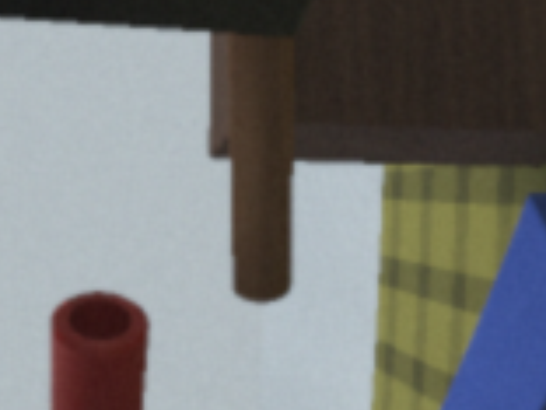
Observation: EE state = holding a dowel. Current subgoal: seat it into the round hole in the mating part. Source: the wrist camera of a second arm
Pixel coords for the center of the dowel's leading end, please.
(261, 285)
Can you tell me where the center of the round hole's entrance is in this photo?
(100, 319)
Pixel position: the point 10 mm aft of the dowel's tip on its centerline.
(261, 172)
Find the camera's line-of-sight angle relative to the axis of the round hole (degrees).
49
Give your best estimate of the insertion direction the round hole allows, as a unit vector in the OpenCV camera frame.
[-0.06, 0.91, 0.41]
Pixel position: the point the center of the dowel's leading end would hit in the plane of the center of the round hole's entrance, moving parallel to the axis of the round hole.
(257, 313)
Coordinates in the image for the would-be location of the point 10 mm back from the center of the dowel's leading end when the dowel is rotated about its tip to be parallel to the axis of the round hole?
(277, 177)
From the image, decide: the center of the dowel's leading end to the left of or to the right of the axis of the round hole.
right
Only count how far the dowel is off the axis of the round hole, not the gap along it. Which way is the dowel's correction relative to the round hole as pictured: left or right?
Left
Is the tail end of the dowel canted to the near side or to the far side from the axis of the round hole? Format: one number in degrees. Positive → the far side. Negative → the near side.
3
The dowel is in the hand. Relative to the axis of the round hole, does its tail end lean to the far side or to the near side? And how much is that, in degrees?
3° to the far side
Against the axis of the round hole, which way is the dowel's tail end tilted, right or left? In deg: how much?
7° left
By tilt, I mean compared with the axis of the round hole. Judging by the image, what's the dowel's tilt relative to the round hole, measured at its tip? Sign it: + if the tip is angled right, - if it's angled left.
7°
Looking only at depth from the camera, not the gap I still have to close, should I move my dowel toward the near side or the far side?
Toward the near side.
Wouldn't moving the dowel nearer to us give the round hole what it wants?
Yes
